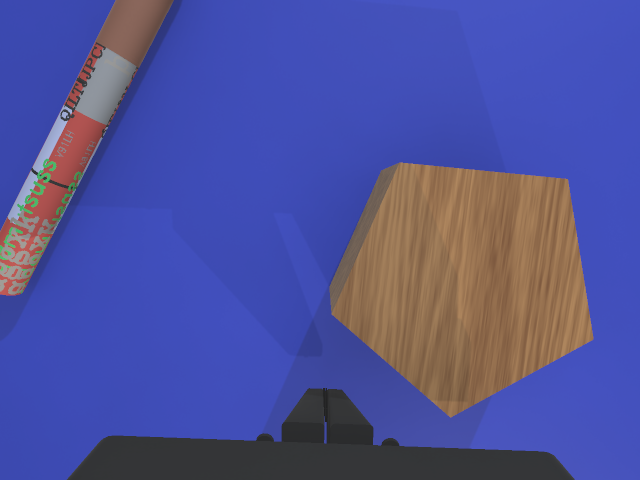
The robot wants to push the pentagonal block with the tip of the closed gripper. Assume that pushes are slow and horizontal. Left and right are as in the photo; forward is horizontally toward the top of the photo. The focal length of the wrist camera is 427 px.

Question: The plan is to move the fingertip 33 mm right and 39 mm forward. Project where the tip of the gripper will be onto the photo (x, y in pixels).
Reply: (411, 297)

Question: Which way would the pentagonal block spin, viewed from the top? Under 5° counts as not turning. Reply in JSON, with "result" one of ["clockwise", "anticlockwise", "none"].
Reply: {"result": "none"}
